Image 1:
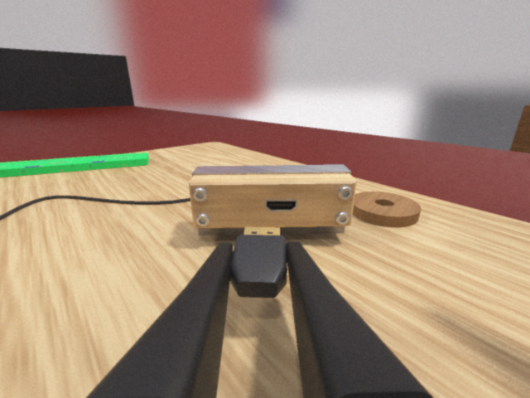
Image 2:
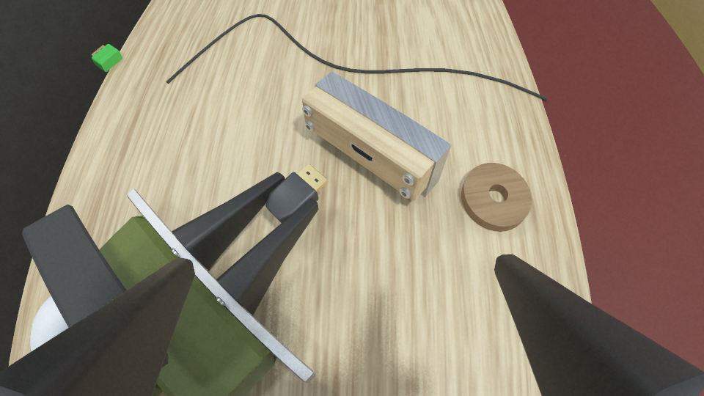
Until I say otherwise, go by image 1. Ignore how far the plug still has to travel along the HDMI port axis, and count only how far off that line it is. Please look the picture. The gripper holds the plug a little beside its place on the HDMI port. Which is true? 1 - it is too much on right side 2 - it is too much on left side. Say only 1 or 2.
2

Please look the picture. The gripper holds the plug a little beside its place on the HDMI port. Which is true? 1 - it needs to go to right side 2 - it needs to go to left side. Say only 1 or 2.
1

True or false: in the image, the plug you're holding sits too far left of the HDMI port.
True

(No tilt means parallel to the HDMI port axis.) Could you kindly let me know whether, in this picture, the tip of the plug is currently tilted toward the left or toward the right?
The tip is tilted toward the right.

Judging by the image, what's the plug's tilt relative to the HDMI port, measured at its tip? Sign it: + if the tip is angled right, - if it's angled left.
4°

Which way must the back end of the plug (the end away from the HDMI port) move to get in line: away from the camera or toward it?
Toward it

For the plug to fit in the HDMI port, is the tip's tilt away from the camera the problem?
No
